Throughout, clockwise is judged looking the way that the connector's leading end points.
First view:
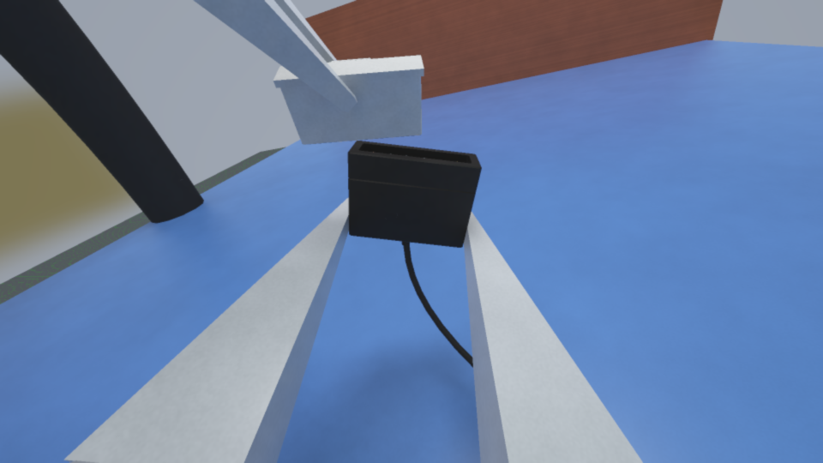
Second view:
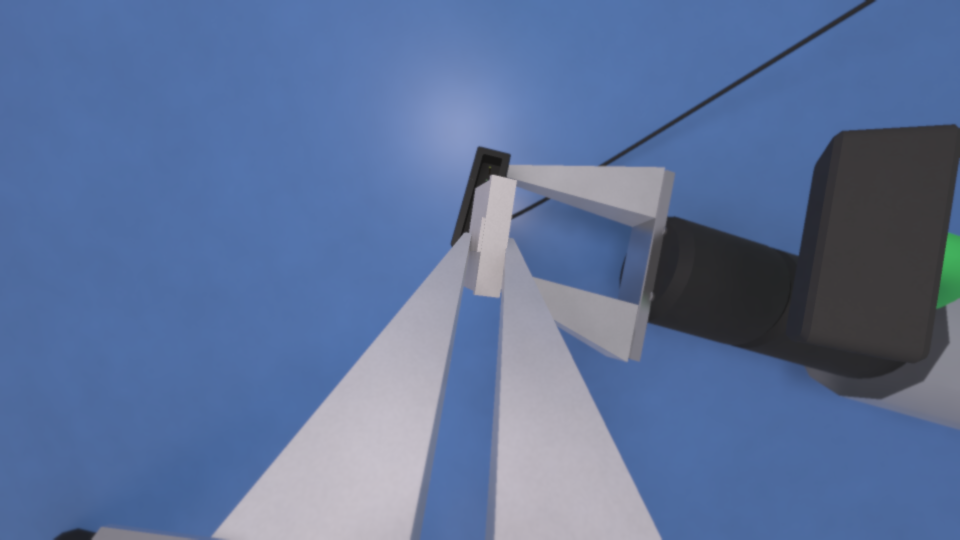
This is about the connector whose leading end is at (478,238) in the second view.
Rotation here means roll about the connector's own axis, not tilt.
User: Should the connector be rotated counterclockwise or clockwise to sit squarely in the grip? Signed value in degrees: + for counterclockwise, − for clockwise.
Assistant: +2

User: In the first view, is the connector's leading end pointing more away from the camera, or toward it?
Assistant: Away
